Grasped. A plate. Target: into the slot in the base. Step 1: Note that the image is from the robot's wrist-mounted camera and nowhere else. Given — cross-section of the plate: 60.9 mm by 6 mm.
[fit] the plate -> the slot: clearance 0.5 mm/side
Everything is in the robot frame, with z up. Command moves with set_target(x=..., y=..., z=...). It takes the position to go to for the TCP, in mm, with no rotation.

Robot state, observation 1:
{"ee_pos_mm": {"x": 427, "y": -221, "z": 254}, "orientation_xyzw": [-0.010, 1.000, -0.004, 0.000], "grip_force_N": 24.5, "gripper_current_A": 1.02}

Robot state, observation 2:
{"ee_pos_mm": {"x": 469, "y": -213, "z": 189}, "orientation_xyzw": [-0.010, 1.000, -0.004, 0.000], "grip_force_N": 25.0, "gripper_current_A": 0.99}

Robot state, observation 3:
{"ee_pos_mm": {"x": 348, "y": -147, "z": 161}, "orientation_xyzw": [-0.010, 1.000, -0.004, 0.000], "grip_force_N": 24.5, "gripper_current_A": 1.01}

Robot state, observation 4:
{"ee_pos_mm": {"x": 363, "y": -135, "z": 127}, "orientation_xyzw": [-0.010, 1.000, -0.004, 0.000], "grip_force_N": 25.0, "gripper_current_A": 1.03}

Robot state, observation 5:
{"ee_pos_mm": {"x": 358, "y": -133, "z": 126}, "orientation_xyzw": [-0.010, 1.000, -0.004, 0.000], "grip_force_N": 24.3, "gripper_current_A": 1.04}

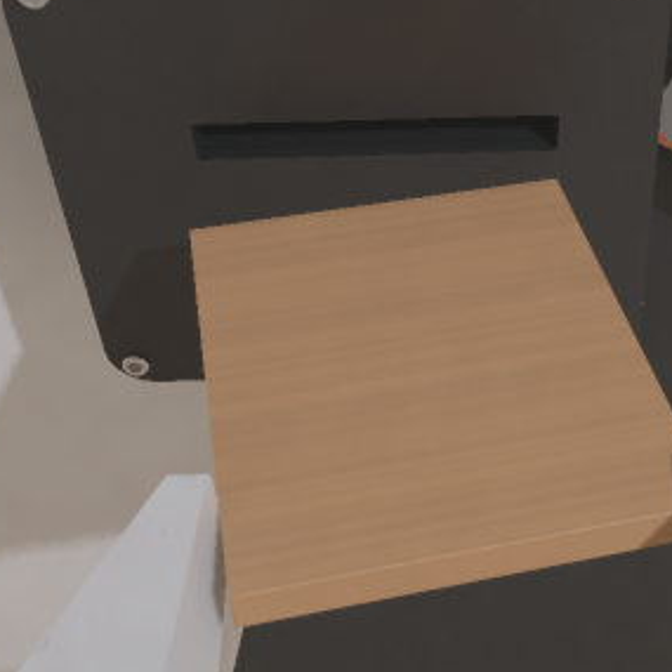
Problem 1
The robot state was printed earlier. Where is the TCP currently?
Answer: {"x": 358, "y": -133, "z": 126}
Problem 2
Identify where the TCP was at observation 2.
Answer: {"x": 469, "y": -213, "z": 189}
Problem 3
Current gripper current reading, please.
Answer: 1.04 A
